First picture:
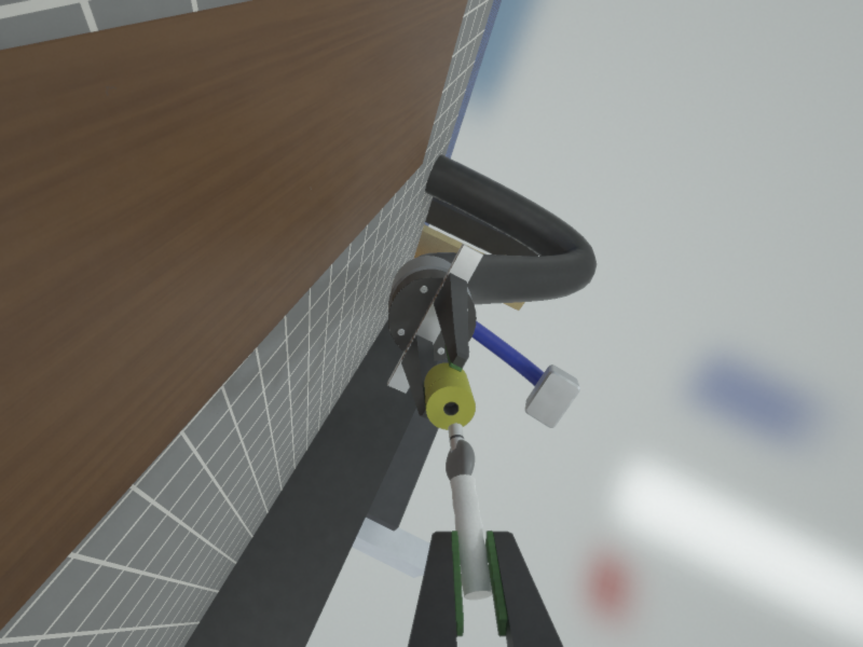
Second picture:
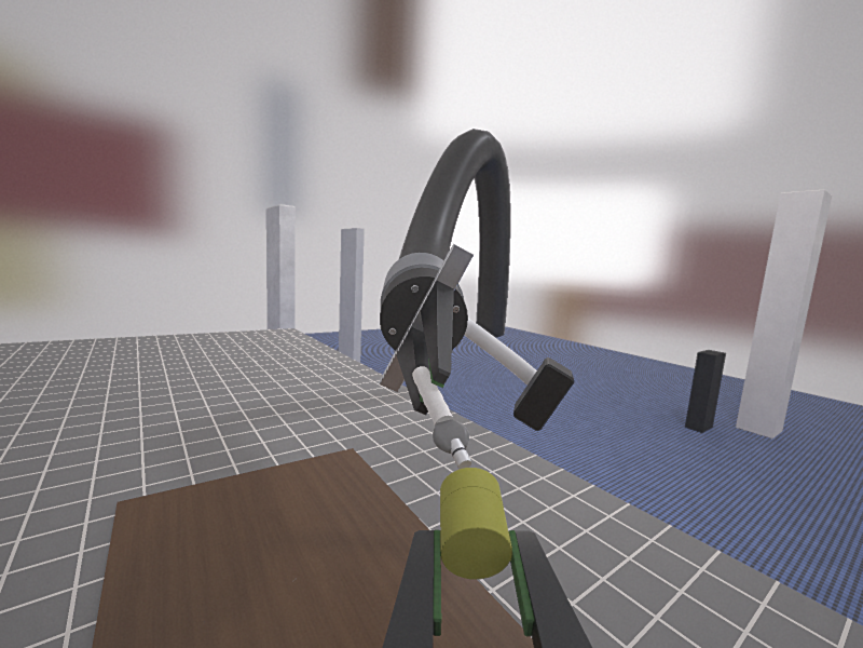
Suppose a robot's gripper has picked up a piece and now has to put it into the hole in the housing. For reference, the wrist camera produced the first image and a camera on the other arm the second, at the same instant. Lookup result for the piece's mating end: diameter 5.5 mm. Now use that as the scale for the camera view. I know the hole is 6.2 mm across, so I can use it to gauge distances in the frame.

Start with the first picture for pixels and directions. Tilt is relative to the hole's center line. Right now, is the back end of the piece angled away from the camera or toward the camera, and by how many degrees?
Away from the camera, 23 degrees
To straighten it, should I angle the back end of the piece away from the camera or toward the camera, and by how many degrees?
Toward the camera, 23 degrees
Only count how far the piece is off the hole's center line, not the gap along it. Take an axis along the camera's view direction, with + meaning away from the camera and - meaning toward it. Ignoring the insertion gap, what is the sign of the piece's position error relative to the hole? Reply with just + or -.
+
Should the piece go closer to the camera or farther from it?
Closer
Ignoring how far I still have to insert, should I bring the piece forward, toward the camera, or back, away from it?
I should bring it forward.
